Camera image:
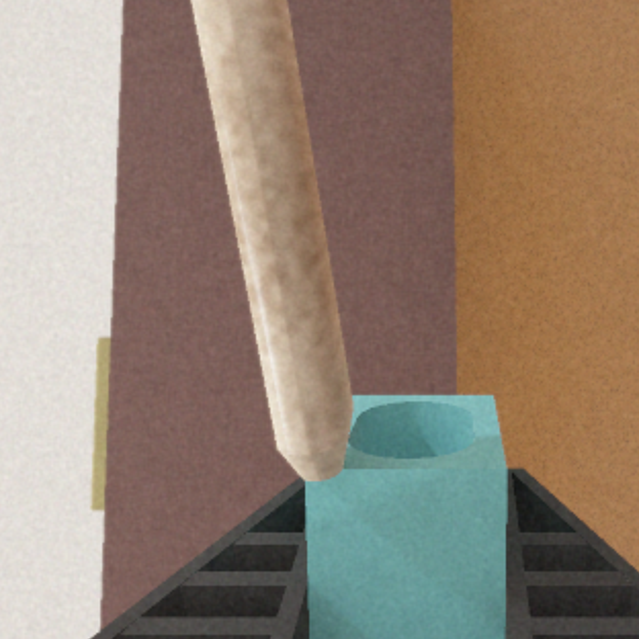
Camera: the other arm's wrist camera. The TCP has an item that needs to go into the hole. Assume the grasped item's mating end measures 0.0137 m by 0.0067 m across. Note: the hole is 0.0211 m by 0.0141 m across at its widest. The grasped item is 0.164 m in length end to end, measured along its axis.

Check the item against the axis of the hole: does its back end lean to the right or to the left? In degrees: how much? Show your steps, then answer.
Leading end at (324, 461)
30 mm back along its center line: (270, 155)
If it were straight, that would be at (316, 153)
The difference has a component of 43.7 px to the left
At about 11.13 px/mm, that's 43.7 / 11.13 = 3.9 mm
Its back end leans asin(3.9 / 30) = 7° that way, so its leading end points to the right
So: 7 deg left

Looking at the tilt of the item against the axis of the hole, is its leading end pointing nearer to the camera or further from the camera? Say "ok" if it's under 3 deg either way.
further

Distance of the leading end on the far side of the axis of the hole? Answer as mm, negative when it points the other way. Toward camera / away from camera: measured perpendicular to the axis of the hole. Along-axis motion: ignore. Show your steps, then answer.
Leading end at (324, 461), hole at (413, 426)
Gap along the axis ≈ 0.6 mm
Pushed straight in, it lands at (324, 468)
Its miss has a component of 37.6 px nearer to the camera
Scale that way ≈ 3.11 px/mm
Offset = 37.6 / 3.11 = 12.1 mm
So: -12.1

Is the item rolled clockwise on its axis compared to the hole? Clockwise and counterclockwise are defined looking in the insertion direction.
no
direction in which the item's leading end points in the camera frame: [0.12, 0.97, 0.23]
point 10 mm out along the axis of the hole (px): (412, 342)
